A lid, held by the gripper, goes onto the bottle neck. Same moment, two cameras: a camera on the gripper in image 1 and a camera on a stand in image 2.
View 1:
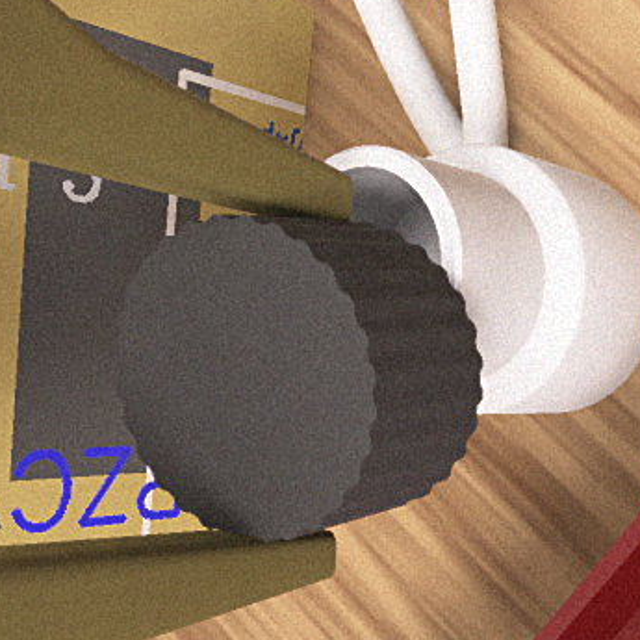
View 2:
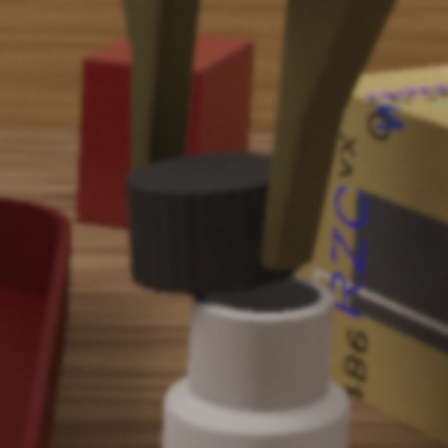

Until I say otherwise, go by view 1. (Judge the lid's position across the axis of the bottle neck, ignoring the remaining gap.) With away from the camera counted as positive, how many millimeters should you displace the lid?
1.9 mm
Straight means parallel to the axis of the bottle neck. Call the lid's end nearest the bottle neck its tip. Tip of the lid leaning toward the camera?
No
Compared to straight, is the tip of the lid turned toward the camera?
No
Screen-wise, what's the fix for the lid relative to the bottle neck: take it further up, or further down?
Take it further up on the screen.
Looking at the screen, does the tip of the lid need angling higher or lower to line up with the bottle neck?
Lower
